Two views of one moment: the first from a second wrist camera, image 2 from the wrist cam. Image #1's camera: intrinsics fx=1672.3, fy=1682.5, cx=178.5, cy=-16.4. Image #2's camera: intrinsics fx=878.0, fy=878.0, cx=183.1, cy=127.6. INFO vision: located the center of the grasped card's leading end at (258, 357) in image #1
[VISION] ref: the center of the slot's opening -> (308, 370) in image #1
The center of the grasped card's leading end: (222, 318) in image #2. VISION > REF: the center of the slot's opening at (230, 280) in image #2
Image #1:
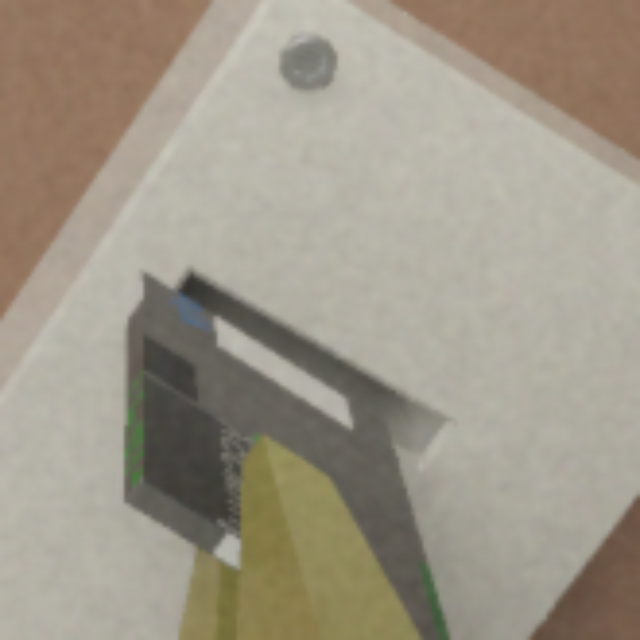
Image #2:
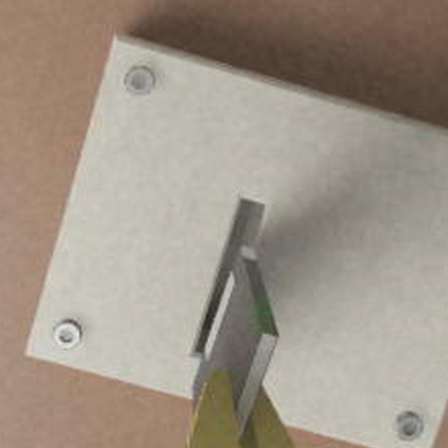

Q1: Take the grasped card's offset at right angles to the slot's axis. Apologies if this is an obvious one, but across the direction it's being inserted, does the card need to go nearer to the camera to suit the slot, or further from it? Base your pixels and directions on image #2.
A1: nearer
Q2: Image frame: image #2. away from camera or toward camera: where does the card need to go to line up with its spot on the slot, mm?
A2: toward camera, 5 mm
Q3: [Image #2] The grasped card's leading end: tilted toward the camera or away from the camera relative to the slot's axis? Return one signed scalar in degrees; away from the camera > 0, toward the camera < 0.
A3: -3
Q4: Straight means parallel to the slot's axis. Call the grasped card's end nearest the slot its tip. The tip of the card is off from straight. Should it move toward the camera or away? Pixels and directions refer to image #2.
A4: away
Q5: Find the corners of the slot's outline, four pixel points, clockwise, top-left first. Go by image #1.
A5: (191, 276), (448, 425), (421, 462), (164, 314)
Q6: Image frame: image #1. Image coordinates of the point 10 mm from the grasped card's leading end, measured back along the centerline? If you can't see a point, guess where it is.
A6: (268, 417)
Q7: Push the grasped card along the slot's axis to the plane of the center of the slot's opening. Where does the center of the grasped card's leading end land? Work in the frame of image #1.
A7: (254, 341)
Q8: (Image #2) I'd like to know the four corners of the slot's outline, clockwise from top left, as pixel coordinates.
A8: (242, 198), (266, 205), (218, 360), (194, 353)
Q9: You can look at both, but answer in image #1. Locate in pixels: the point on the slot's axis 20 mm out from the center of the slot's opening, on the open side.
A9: (348, 503)
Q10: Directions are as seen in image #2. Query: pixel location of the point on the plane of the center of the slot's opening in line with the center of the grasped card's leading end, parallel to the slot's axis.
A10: (220, 312)
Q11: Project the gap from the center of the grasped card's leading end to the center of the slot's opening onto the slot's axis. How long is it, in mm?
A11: 3 mm
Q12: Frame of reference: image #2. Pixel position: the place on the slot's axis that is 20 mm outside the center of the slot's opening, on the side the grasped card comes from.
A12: (241, 325)
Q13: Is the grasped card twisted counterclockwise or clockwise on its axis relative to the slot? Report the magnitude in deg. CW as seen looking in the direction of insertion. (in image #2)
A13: 1 deg clockwise
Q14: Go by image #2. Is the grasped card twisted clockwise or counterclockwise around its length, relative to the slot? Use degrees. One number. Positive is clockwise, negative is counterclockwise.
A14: 1
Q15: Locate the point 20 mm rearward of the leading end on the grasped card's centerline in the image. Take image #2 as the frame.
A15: (231, 378)
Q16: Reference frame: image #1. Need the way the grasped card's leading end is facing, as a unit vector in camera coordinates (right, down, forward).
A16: [-0.02, -0.23, 0.97]
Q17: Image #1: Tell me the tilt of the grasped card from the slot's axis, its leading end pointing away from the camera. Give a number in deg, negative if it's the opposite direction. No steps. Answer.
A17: 2
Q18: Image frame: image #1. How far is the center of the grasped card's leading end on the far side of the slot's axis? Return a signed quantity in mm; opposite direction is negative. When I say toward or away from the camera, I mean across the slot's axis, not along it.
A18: -4
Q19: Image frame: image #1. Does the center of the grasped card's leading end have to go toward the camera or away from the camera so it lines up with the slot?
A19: Away
